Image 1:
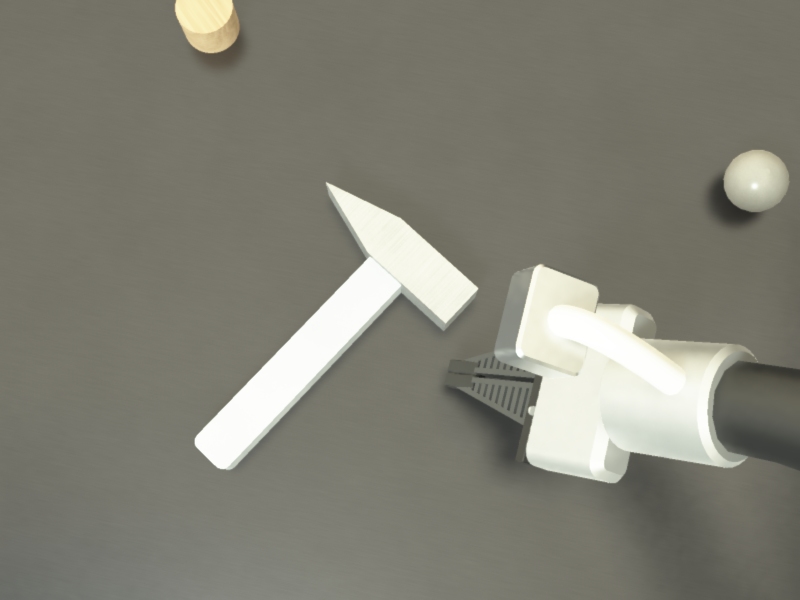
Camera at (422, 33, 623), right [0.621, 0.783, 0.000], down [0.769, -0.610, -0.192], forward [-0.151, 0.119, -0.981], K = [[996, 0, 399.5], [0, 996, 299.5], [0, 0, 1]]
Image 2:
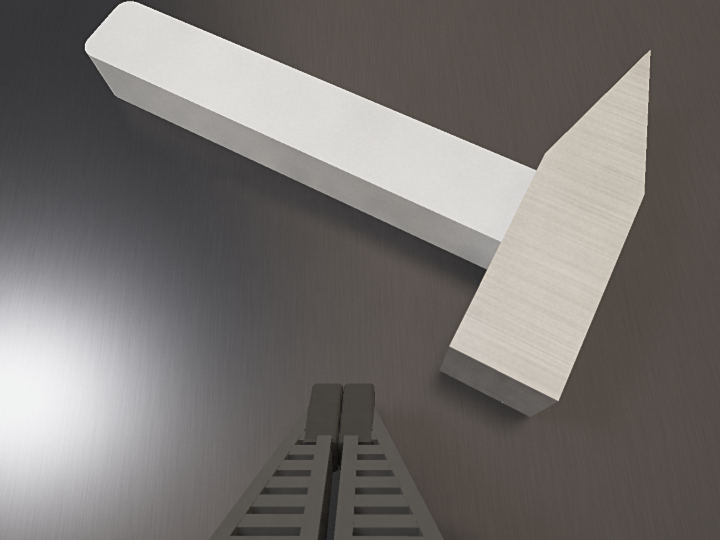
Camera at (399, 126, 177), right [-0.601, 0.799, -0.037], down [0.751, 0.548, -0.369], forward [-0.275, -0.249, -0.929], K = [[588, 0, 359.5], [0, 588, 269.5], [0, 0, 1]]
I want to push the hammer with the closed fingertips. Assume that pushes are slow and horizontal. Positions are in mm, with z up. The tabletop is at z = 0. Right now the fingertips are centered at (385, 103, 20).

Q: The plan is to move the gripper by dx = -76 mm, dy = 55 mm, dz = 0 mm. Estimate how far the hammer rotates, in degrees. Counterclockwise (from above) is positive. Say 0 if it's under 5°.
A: 46

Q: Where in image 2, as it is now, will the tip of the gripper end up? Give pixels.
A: (667, 293)

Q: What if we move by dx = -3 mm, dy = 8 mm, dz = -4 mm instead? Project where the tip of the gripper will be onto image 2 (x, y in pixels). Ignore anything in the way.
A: (374, 409)

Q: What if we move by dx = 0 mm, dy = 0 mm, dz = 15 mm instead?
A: (340, 387)

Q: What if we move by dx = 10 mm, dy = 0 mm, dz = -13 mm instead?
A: (325, 434)

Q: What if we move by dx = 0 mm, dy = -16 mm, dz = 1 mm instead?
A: (298, 362)
